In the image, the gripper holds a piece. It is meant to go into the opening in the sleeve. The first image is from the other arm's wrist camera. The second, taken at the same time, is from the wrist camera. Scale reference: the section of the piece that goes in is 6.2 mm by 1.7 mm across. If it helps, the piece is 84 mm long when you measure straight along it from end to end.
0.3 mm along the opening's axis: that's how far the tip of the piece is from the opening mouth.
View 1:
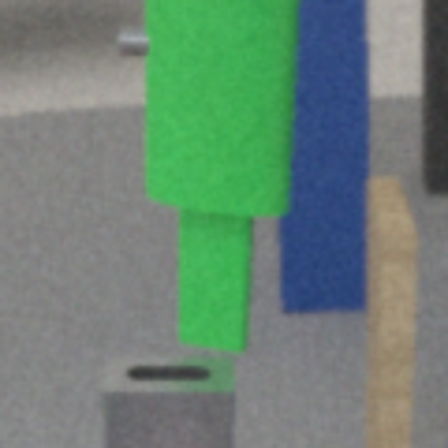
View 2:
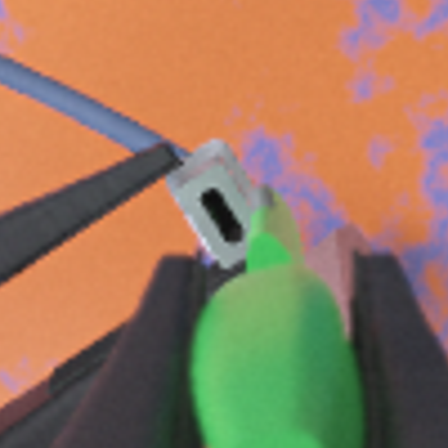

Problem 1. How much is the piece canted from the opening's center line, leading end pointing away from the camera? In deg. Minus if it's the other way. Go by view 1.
+4
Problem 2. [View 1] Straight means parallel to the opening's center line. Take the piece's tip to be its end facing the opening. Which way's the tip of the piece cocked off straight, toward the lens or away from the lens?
Away
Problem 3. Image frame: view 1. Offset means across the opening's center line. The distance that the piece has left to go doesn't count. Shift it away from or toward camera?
Toward
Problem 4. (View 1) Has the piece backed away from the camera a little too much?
Yes
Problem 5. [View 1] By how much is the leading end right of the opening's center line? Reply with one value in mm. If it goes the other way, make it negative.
+4
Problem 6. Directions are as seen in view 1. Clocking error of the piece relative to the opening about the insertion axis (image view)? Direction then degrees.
CW 17 deg
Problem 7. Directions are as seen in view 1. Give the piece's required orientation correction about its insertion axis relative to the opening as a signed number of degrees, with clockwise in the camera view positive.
-17°
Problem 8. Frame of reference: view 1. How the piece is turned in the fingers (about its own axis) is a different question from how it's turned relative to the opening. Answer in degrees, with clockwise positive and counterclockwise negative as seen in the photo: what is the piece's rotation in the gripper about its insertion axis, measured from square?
-14°
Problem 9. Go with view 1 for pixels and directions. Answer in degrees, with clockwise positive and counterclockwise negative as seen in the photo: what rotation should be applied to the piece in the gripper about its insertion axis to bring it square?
+14°
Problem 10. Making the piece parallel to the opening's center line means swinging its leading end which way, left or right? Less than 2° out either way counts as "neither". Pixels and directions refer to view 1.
neither
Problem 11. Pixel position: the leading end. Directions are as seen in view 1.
(213, 343)
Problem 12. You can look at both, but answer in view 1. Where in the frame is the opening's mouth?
(168, 373)
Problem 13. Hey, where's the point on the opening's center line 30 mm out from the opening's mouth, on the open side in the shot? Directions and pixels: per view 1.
(168, 7)
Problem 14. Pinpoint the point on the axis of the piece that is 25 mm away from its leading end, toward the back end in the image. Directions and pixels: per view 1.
(219, 63)
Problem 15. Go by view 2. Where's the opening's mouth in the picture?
(222, 216)
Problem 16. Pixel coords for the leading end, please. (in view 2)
(278, 220)
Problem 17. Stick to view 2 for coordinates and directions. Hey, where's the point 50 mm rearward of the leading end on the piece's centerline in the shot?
(278, 325)
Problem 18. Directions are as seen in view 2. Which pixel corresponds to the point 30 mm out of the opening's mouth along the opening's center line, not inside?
(229, 254)
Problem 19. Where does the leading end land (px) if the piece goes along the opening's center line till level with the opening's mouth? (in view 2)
(278, 220)
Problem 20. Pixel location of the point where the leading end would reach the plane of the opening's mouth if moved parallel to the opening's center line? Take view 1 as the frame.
(213, 346)
